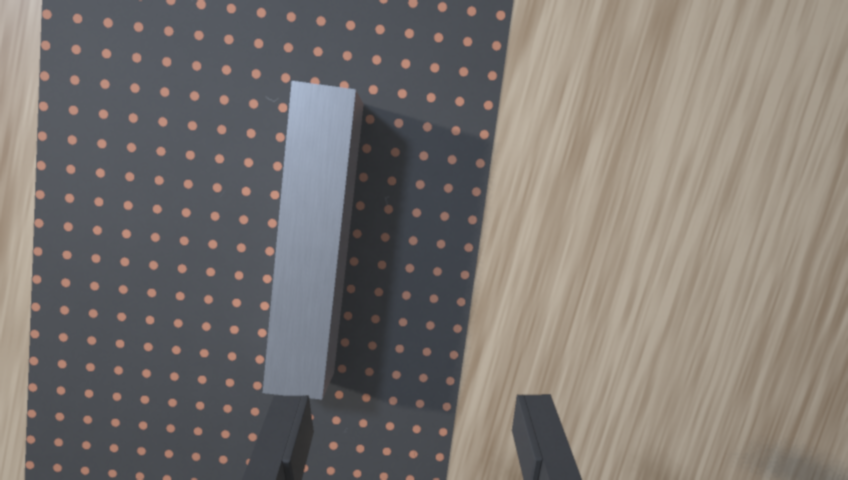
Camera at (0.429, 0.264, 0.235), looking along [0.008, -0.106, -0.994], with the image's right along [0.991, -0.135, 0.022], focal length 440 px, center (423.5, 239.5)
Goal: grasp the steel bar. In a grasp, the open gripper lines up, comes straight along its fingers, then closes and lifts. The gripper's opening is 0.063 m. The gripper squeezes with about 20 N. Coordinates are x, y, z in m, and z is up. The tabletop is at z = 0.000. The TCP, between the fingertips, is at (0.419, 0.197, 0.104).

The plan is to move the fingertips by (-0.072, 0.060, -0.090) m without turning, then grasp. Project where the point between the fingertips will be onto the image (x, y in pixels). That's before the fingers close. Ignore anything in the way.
(253, 230)

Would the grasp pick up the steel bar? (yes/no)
no

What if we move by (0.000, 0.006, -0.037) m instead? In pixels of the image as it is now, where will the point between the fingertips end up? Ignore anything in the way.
(411, 351)

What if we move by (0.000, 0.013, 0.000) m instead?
(407, 373)

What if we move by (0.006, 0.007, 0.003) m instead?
(430, 393)

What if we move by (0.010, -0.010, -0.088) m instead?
(435, 343)

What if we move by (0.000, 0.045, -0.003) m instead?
(393, 270)

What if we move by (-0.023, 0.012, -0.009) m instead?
(337, 374)
